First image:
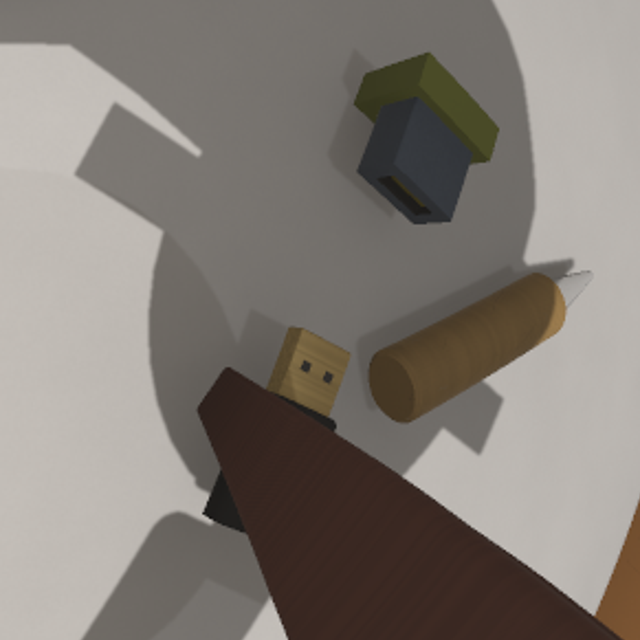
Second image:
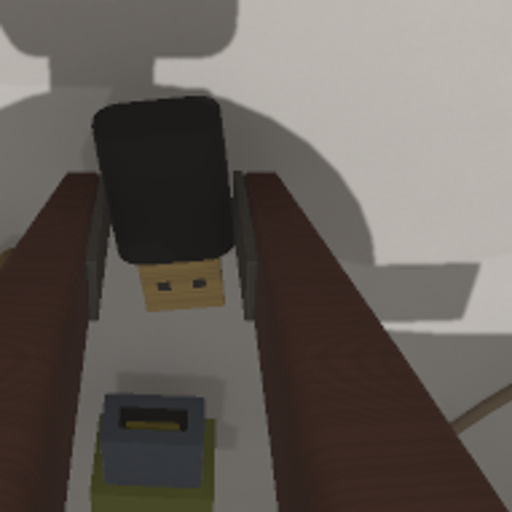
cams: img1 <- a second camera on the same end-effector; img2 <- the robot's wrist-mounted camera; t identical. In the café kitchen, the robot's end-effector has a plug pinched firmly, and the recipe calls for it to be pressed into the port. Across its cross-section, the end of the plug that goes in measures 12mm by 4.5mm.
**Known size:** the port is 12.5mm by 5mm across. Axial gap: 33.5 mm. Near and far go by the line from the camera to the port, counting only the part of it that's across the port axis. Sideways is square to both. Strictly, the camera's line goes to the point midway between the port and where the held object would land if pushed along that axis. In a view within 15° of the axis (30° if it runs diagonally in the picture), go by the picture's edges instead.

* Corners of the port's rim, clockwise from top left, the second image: [120, 406], [188, 409], [187, 431], [117, 428]
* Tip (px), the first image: [320, 339]
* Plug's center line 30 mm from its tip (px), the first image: [256, 503]
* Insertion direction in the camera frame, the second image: [-0.01, 0.84, 0.54]
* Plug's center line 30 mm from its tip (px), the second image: [160, 147]
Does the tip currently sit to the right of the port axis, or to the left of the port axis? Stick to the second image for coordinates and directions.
Right
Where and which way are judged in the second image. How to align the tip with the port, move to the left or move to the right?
Left
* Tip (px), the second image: [185, 299]
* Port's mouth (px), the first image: [404, 195]
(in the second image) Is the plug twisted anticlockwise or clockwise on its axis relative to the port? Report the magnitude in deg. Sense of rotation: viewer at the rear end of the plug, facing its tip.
Anticlockwise, 2.8°
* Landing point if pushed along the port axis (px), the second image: [182, 420]
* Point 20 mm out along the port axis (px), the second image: [152, 351]
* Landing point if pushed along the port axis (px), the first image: [387, 179]
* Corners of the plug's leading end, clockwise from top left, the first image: [288, 325], [302, 327], [352, 353], [337, 351]
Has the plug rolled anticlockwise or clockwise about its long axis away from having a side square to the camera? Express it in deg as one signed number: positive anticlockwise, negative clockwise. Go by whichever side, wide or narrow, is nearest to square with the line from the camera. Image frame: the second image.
-6.1
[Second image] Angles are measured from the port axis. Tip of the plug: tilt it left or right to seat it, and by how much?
Left by 7.3°
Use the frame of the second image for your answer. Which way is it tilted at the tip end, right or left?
right
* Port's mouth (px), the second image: [153, 418]
